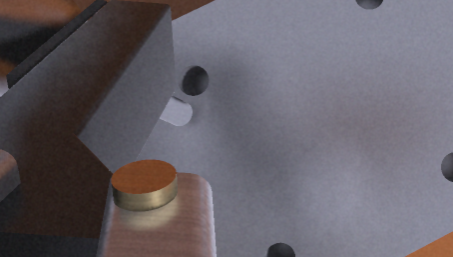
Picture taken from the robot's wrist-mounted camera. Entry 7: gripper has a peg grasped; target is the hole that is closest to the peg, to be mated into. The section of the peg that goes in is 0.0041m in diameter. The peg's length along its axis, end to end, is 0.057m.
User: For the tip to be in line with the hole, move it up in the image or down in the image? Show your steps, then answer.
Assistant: Tip at (182,114), hole at (193,80)
Gap along the axis ≈ 3.7 mm
Pushed straight in, it lands at (187,114)
Its miss has a component of 34.4 px down in the image
Scale that way ≈ 5.82 px/mm
Offset = 34.4 / 5.82 = 5.9 mm
=> Up

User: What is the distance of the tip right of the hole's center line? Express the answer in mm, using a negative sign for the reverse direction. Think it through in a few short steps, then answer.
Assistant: Tip at (182,114), hole at (193,80)
Gap along the axis ≈ 3.7 mm
Pushed straight in, it lands at (187,114)
Its miss has a component of 5.1 px left
Scale that way ≈ 5.9 px/mm
Offset = 5.1 / 5.9 = 0.9 mm
=> -0.9

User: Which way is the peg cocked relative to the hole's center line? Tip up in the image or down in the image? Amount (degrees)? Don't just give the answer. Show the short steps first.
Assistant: Tip at (182,114)
30 mm back along its center line: (62,58)
If it were straight, that would be at (125,111)
The difference has a component of 53.1 px up in the image
At about 7.77 px/mm, that's 53.1 / 7.77 = 6.8 mm
Its tail end leans asin(6.8 / 30) = 13° that way, so its tip points down in the image
=> Down, 13 deg

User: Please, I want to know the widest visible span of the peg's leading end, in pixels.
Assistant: 20 px

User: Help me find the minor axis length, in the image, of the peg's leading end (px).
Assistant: 17 px

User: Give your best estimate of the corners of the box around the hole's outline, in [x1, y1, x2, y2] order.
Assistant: [178, 65, 209, 95]
